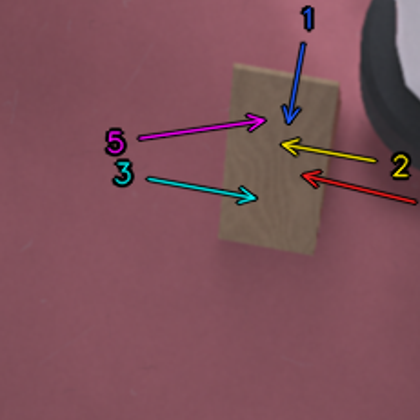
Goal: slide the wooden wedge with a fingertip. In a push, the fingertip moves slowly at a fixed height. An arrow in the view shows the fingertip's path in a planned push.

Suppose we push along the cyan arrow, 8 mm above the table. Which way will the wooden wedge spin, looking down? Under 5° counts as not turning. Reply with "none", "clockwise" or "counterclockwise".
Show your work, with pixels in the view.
The push goes from (148, 179) to (254, 198).
In the view, it goes mostly right.
The center of mass is at (281, 143).
The push's line passes below the center of mass.
Pushing right, below the center of mass, turns it counterclockwise.
Answer: counterclockwise
